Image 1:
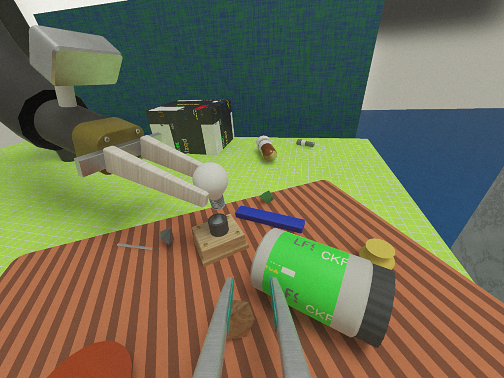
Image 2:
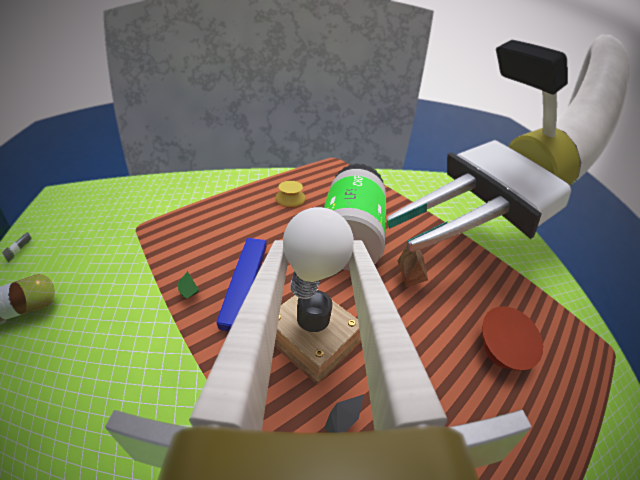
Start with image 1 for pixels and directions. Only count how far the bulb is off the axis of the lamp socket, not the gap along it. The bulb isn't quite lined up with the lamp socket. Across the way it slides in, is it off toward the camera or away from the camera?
away

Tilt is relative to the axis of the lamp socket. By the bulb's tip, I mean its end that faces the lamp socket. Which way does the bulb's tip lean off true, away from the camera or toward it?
Away

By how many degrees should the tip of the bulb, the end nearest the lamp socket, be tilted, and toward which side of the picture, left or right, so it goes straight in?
5.1° to the left

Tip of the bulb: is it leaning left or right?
Right.

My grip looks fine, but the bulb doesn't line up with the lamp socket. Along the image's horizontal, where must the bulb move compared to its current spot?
To the left of it.
